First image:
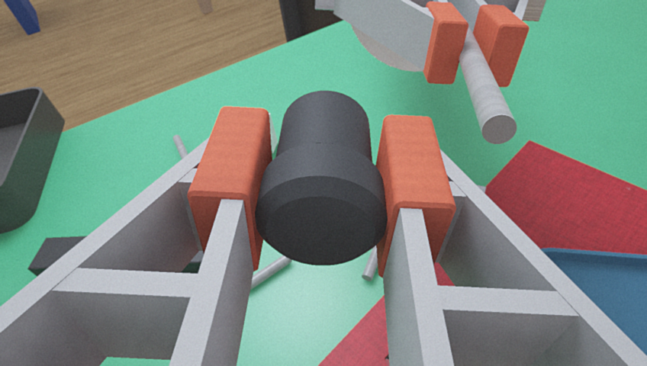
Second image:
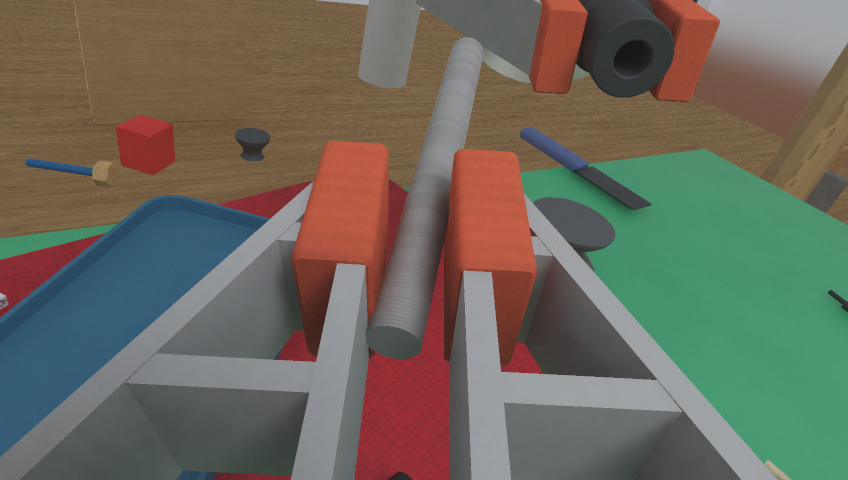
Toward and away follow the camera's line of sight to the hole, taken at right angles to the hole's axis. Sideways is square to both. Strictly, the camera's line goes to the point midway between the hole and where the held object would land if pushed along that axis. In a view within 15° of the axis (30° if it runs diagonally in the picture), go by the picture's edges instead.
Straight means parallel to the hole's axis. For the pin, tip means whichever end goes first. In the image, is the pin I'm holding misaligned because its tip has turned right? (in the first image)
No

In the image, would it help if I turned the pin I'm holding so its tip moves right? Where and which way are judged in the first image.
Yes

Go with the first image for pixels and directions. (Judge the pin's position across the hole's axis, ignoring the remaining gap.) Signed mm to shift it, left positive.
32.1 mm

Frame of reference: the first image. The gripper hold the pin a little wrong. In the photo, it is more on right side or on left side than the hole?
Right side

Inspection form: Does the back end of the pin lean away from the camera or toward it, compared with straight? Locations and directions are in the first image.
The back end leans 11° away from the camera.

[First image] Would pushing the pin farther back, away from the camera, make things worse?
Yes

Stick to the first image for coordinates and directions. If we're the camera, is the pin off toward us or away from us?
away from us
